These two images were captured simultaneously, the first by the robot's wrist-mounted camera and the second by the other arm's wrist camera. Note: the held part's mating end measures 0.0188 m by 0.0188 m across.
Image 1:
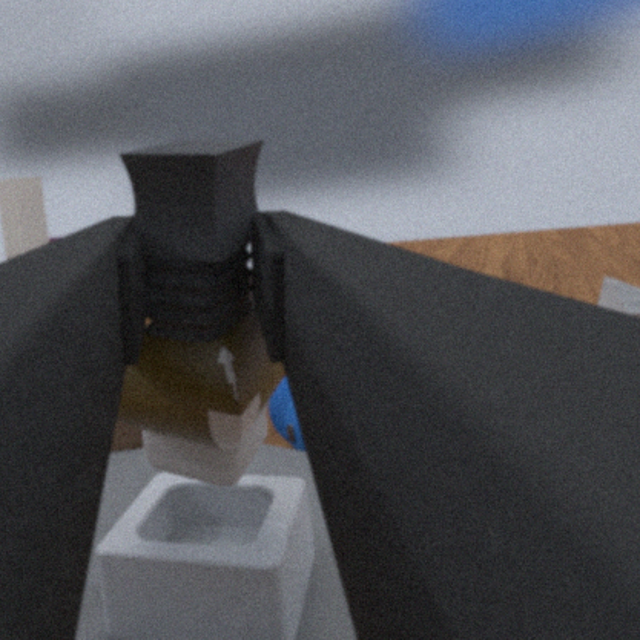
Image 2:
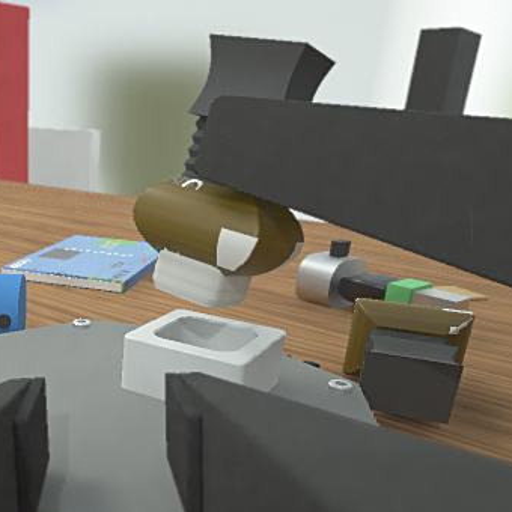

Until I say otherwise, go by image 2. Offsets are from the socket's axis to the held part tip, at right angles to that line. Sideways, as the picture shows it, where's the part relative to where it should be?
Too far left
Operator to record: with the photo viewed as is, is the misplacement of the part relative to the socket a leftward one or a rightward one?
Leftward
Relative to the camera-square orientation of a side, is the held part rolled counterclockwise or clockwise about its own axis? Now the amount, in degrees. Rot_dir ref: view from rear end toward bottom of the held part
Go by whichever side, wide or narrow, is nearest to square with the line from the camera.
28 degrees clockwise
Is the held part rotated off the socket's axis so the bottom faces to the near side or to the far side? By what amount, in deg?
4 degrees to the near side
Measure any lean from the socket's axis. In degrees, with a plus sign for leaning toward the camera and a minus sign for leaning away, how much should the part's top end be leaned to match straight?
+4°
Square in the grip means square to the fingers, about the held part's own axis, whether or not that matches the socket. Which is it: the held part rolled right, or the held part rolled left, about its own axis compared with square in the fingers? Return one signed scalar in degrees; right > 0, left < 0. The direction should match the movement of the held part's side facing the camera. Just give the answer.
-24
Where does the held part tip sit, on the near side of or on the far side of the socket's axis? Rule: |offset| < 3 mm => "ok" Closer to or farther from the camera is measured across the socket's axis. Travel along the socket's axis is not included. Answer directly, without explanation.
ok
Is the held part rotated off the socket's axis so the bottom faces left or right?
left
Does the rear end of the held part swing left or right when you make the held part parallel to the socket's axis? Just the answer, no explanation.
left
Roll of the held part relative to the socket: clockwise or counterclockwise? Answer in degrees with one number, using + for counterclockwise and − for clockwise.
-7
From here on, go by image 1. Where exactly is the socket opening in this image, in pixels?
(207,511)
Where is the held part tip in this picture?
(207,454)
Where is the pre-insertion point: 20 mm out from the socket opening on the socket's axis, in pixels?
(192,401)
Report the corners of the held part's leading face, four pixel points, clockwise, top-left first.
(185,424), (263,441), (233,490), (147,467)
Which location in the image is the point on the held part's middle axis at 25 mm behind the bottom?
(202,327)
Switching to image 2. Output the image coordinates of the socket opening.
(206,332)
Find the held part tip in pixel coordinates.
(196,296)
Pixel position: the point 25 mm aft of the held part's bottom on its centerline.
(227,196)
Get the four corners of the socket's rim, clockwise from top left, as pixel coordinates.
(148,334), (186,315), (263,331), (230,353)
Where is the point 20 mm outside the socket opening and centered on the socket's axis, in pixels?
(215,254)
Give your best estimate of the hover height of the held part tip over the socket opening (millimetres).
8.9
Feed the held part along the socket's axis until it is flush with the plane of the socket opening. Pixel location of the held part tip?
(192,329)
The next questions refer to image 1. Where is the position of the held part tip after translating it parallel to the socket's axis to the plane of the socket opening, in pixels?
(213,501)
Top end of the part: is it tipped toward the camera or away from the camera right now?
toward
